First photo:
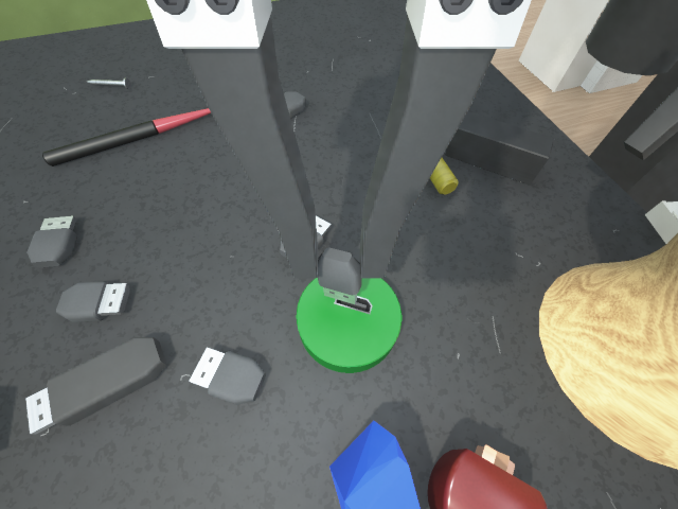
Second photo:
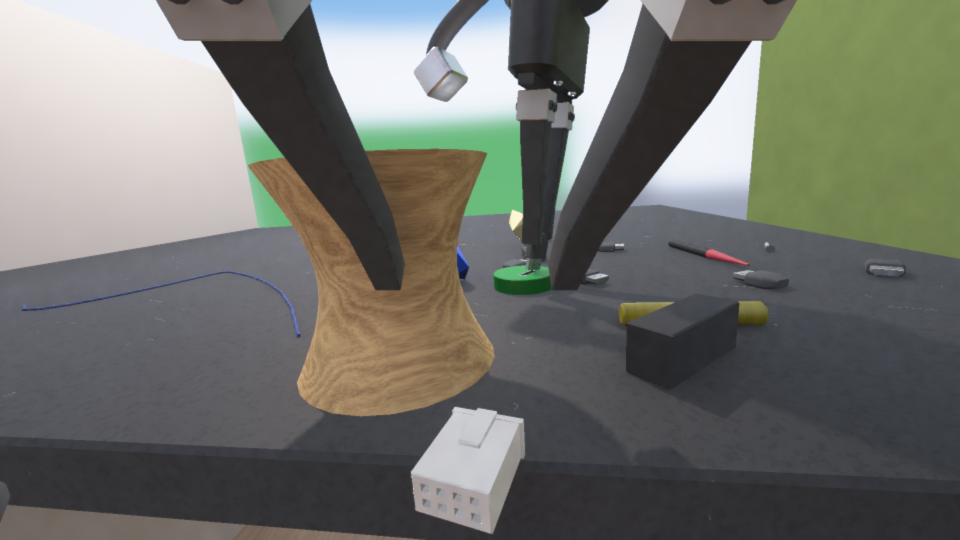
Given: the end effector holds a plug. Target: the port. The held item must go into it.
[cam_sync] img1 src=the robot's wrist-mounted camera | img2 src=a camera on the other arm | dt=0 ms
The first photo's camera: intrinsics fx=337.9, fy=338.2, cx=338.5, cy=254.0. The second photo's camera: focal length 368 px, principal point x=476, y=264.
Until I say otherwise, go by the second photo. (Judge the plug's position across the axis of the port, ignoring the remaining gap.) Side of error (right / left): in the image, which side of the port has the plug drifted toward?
Right
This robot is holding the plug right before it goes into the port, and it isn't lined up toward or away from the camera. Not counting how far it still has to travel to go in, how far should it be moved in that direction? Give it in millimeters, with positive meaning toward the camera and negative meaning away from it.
+4.4 mm
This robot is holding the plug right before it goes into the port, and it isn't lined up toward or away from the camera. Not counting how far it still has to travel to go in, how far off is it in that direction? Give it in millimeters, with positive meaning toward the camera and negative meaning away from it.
-4.4 mm
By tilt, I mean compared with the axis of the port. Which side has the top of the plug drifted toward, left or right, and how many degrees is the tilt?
Right, 11°
